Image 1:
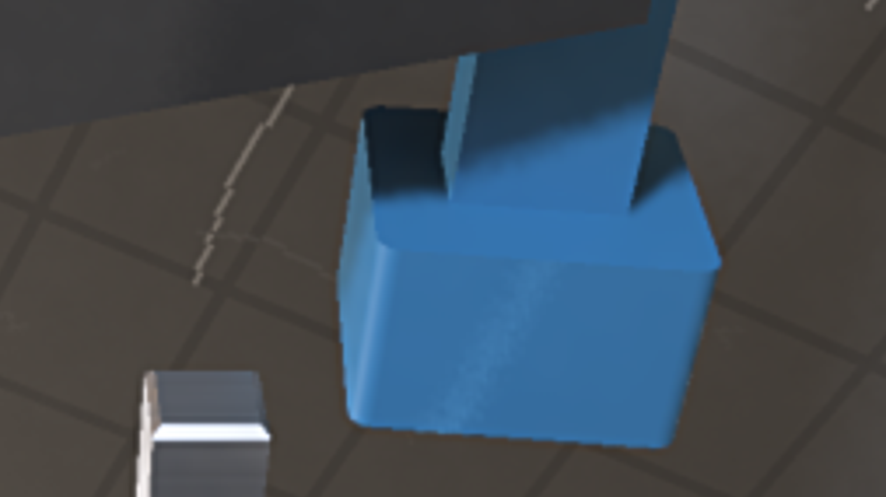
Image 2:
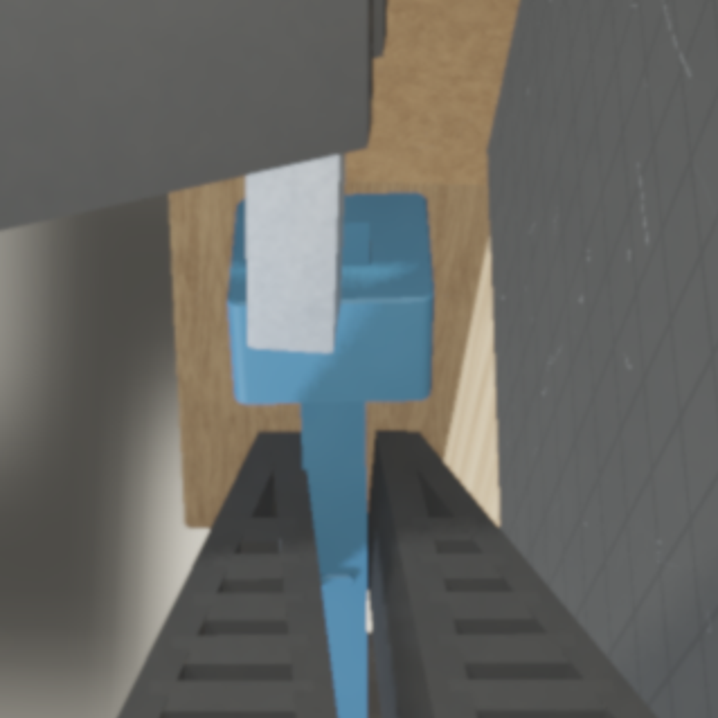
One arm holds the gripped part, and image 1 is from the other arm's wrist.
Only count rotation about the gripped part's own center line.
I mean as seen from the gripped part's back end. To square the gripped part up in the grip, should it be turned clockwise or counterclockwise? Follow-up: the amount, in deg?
Clockwise, 4 degrees
